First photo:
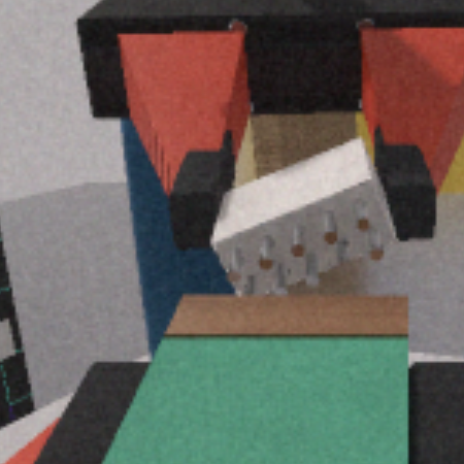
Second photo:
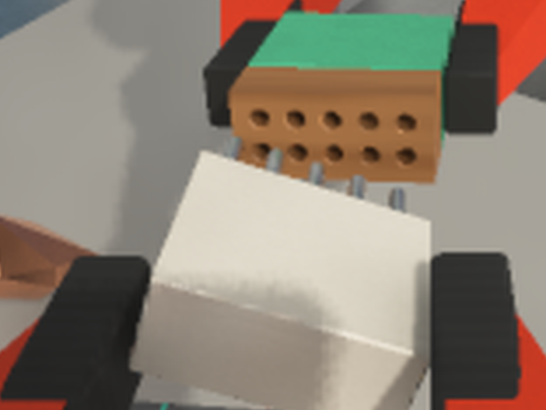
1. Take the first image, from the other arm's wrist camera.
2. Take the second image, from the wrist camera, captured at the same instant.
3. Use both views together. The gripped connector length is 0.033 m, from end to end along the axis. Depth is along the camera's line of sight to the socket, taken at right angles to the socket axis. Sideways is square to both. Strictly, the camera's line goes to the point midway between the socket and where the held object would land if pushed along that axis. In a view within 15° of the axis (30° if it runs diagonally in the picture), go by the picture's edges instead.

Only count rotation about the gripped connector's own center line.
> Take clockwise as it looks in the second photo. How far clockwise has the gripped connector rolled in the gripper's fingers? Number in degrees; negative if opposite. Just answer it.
21
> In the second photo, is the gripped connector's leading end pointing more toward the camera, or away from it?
away
